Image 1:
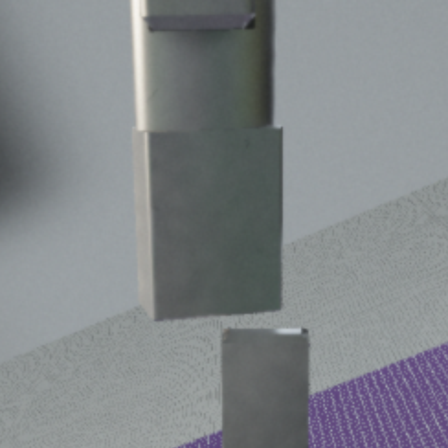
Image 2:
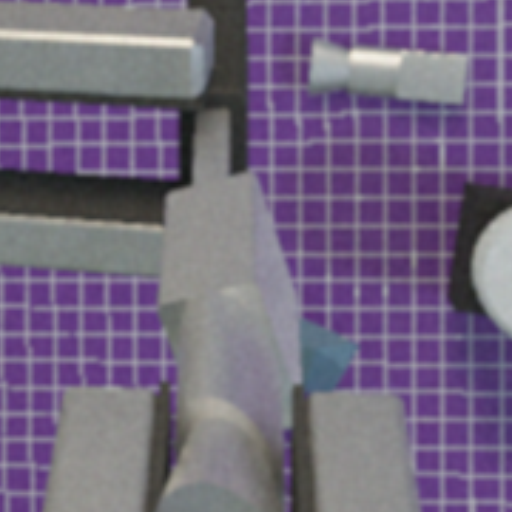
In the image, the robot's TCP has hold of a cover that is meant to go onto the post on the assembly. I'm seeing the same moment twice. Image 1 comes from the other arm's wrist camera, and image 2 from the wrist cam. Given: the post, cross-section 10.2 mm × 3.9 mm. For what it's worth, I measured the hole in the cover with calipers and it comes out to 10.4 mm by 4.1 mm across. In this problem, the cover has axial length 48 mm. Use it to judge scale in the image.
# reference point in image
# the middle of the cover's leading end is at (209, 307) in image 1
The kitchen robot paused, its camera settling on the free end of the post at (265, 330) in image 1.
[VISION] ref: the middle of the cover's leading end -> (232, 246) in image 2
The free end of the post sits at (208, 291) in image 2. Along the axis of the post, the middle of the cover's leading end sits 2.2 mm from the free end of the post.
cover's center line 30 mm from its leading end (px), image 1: (204, 37)
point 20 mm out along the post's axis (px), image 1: (265, 154)
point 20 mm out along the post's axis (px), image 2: (204, 407)
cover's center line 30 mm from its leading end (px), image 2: (231, 431)
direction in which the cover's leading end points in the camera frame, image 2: [0.09, -0.45, 0.89]
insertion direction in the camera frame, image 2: [0.09, -0.45, 0.89]
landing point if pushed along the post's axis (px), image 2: (232, 235)
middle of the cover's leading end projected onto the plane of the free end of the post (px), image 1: (209, 325)
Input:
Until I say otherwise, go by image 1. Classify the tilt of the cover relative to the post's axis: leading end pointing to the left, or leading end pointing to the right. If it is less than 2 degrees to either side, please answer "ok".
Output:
ok
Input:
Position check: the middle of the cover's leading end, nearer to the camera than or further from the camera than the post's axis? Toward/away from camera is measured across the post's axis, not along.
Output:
further
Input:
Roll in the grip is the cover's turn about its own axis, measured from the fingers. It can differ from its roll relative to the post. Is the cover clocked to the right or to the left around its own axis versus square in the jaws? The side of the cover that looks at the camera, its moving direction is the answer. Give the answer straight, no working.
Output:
right
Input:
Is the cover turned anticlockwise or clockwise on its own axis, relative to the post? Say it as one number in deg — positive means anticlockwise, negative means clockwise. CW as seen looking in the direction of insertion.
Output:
+17
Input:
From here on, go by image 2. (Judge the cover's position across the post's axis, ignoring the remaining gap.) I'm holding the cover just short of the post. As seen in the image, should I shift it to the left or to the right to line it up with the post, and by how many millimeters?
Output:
To the left, 2.4 mm
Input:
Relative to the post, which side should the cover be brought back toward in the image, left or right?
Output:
Left
